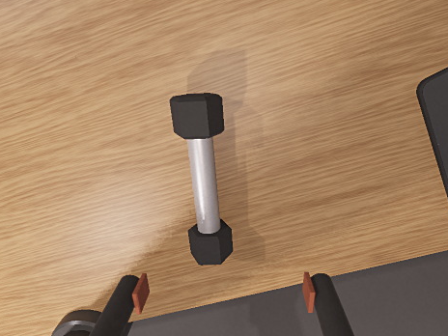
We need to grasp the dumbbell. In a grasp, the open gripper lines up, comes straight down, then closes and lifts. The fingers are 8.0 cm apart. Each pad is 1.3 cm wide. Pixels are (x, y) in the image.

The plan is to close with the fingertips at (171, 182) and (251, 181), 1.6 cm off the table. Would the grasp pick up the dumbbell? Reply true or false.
true
